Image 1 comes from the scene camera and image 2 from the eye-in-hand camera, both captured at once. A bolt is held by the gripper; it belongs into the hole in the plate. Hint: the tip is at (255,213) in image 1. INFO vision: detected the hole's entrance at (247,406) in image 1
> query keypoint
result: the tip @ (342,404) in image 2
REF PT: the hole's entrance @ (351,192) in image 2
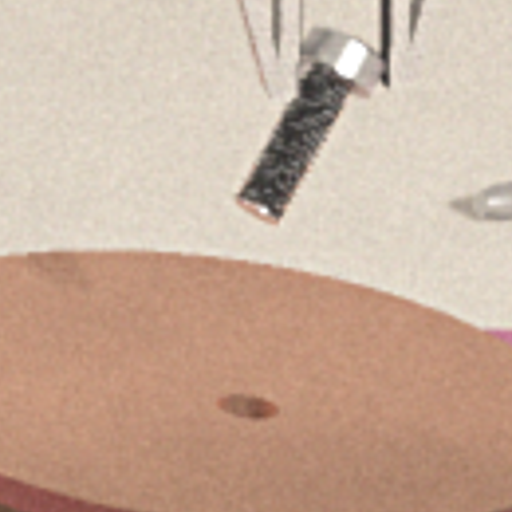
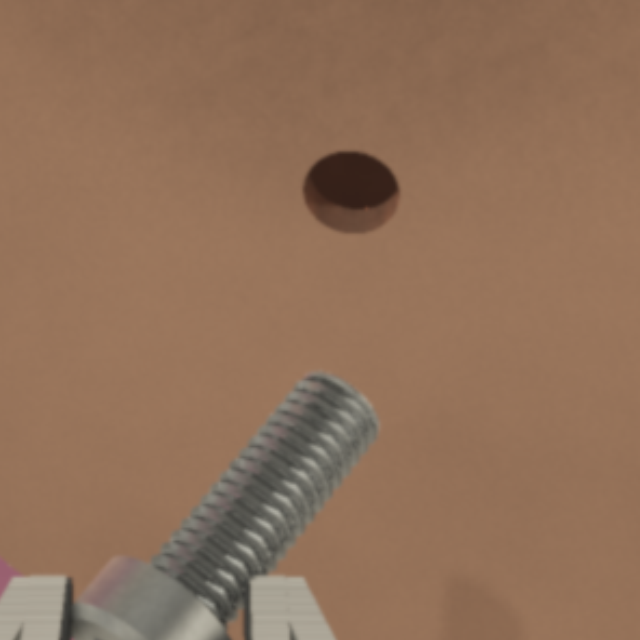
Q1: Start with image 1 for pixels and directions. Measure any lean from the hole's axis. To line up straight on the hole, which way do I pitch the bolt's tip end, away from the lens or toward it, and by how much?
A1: Away from the lens, 26°
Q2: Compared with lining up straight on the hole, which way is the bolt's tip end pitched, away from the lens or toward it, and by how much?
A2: Toward the lens, 26°
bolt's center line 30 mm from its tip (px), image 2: (163,626)
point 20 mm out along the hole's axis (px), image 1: (262,303)
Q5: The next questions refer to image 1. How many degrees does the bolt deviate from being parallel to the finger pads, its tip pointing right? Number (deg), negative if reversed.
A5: -37
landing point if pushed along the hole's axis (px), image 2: (371,218)
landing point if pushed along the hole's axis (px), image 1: (228,399)
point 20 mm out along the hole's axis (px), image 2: (333,287)
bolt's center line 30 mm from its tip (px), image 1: (336,69)
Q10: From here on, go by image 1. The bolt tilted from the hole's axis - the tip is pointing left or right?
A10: left
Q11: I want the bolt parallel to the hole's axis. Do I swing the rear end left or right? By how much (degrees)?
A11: left, 21°
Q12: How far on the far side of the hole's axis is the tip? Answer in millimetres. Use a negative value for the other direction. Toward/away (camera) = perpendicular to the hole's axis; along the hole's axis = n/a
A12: +2.3
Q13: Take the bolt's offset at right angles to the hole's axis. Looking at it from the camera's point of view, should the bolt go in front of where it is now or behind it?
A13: front
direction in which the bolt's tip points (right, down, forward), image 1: [-0.48, 0.86, -0.18]
